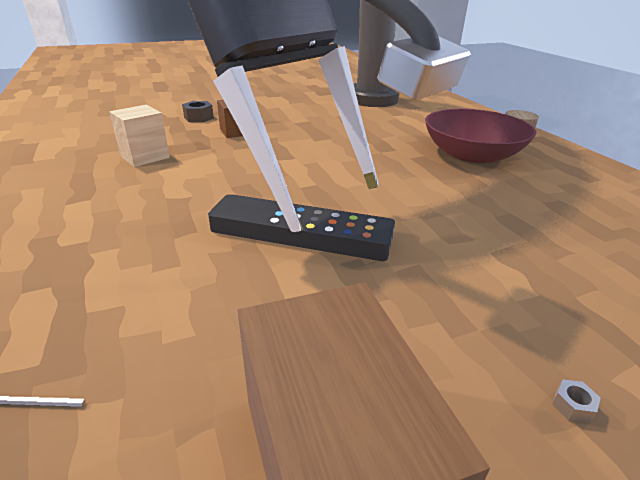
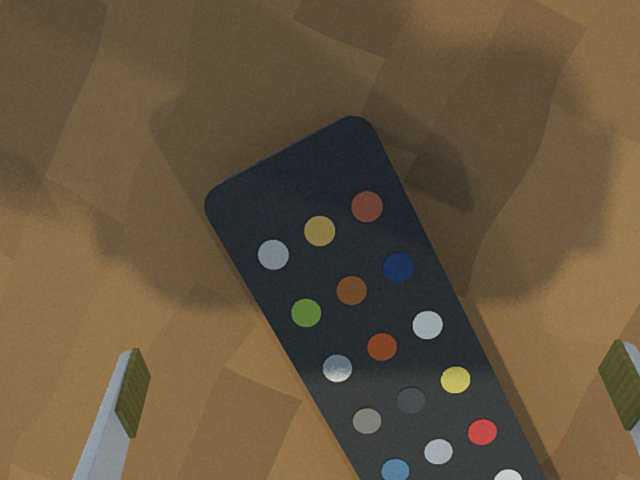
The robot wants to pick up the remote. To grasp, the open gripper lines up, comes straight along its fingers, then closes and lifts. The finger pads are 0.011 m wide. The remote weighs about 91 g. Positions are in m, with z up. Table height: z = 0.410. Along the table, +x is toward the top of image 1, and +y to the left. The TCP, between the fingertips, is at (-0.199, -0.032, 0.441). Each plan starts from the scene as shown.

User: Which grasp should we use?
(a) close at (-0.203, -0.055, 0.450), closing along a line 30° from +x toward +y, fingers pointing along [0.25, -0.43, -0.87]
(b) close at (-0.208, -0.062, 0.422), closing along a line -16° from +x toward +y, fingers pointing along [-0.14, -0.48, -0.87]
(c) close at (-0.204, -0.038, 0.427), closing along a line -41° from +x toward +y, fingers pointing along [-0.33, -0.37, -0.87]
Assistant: (b)

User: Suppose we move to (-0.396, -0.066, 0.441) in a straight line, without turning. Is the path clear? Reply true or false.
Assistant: false

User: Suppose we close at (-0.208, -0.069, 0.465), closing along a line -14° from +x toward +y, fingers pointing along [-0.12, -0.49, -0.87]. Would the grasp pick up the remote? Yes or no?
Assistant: No

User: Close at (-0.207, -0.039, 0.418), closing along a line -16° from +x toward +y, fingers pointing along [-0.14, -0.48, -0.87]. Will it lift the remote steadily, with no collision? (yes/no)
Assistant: yes

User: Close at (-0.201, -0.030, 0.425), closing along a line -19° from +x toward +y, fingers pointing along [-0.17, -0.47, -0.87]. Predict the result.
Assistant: It's held firmly, and lifts cleanly.

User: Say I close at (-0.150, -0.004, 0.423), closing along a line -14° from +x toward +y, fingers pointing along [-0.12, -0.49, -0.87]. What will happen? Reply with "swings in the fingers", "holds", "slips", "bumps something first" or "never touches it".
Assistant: bumps something first

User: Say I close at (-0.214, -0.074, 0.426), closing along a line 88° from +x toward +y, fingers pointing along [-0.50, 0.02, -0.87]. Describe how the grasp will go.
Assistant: A finger hits the remote on the way in.

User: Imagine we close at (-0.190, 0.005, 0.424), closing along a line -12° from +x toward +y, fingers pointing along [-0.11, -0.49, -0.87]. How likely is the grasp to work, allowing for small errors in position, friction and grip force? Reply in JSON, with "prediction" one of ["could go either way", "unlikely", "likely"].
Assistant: {"prediction": "likely"}

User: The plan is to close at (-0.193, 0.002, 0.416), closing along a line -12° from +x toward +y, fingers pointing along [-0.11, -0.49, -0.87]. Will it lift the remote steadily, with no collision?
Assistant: Yes
